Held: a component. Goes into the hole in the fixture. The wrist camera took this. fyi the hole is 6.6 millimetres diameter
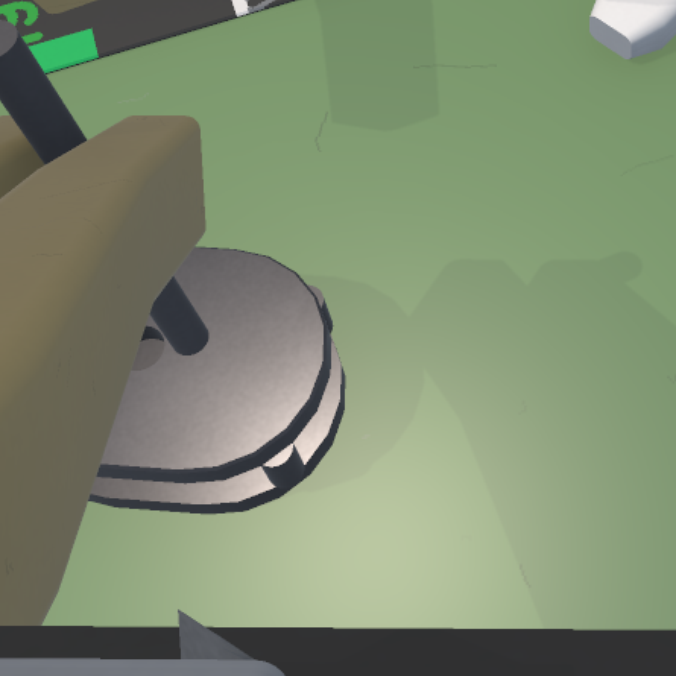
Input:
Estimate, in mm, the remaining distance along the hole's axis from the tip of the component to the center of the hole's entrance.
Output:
7.9 mm

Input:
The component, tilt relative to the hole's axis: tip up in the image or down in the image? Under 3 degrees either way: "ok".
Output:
ok

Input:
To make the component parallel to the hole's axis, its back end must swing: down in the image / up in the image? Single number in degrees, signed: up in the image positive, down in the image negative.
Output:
-1.6

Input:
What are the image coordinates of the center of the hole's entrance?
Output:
[139, 348]

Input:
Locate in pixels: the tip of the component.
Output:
[190, 338]

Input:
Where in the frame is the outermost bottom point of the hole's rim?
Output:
[135, 370]

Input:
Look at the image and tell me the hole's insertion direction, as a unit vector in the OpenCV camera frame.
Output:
[0.00, 0.57, 0.82]

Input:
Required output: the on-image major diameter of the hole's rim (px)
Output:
52 px

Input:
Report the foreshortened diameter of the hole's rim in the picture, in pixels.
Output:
42 px

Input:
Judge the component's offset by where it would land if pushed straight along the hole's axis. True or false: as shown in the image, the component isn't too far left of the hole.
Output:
True

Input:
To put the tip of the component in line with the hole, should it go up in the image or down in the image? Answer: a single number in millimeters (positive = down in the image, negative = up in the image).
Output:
-2.3

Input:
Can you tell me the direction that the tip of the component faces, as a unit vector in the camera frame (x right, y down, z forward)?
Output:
[0.06, 0.59, 0.81]

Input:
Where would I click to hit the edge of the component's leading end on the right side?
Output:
[208, 338]

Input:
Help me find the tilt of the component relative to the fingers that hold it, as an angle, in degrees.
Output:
47.7 degrees

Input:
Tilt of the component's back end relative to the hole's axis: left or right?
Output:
left

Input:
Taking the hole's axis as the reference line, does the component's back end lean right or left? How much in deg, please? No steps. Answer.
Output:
left, 3.3 degrees

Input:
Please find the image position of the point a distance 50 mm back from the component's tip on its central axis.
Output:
[35, 106]
